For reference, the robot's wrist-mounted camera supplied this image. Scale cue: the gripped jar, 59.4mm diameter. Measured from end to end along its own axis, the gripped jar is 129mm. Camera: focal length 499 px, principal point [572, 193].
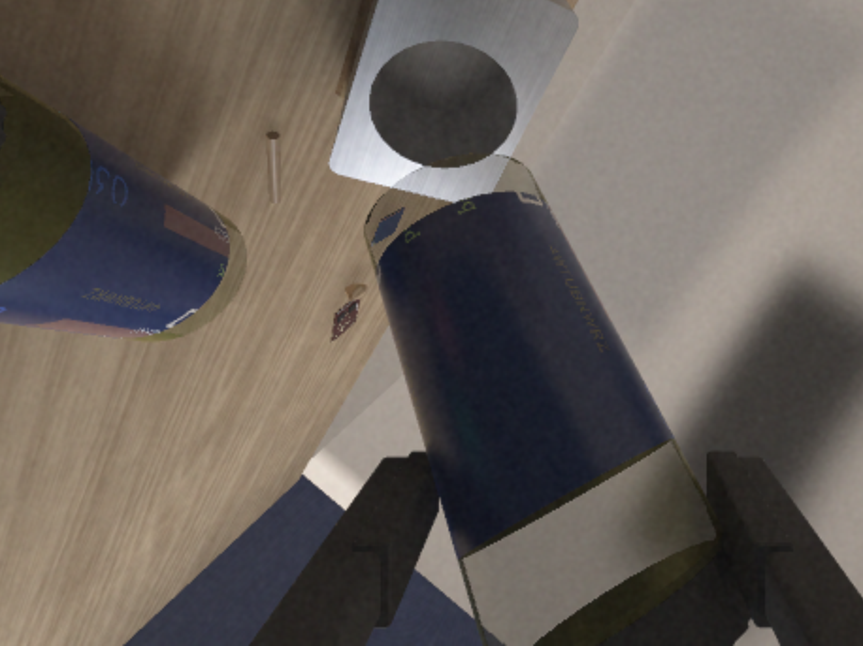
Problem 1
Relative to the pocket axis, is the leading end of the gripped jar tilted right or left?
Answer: Left
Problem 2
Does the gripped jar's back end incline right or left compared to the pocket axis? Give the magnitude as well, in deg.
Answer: Right, 15°
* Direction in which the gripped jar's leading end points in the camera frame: [-0.44, -0.75, 0.49]
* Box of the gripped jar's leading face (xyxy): [369, 153, 527, 257]
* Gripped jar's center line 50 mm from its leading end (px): [507, 340]
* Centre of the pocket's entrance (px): [446, 110]
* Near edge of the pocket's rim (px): [440, 40]
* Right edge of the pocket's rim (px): [517, 107]
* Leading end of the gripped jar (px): [453, 209]
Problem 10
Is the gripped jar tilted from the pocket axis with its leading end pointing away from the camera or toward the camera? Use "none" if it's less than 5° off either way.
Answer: Toward
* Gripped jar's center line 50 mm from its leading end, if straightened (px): [462, 329]
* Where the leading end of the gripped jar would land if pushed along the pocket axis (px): [446, 109]
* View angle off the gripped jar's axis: 56°
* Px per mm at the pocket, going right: 2.3
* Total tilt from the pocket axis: 20°
